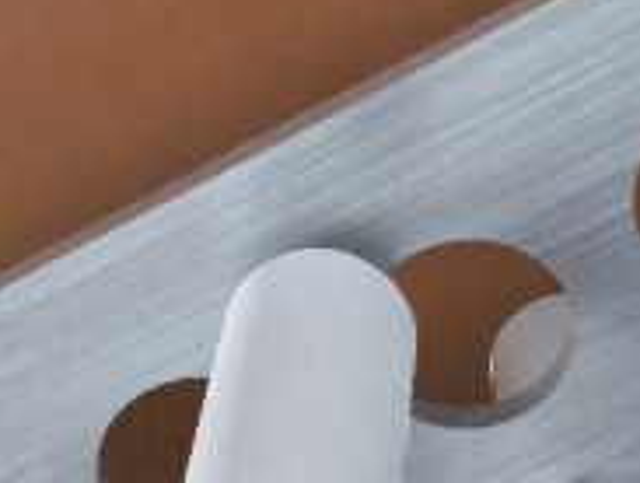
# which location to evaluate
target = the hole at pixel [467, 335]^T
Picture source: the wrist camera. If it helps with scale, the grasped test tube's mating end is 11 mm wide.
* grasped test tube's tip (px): (322, 324)
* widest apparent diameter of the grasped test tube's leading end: 171 px
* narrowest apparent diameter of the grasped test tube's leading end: 149 px
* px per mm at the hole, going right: 17.1
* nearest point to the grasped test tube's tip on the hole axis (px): (469, 343)
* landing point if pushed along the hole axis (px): (322, 317)
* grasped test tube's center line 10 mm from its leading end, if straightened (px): (325, 435)
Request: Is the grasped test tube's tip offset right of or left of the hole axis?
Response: left
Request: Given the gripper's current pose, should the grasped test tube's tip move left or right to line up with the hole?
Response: right
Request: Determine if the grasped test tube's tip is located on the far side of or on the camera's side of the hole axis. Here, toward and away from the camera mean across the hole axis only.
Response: camera's side
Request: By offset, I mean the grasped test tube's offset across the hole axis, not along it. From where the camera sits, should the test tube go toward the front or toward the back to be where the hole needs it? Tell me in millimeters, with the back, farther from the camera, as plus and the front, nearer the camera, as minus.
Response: +2.0 mm
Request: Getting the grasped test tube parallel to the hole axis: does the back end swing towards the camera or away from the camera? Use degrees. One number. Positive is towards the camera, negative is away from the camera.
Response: -1
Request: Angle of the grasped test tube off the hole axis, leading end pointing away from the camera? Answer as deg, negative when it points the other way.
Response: 1
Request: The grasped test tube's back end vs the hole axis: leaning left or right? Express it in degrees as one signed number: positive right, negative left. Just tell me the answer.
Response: -6
